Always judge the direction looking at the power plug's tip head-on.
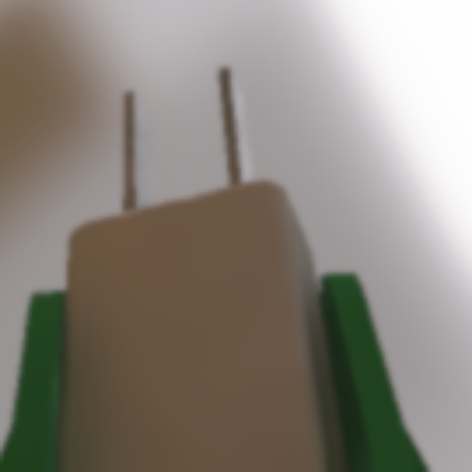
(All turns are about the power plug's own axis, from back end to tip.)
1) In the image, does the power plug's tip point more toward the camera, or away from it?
Away

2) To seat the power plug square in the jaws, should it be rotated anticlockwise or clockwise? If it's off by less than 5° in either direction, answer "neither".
Anticlockwise

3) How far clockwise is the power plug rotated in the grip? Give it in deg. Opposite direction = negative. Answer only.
+17
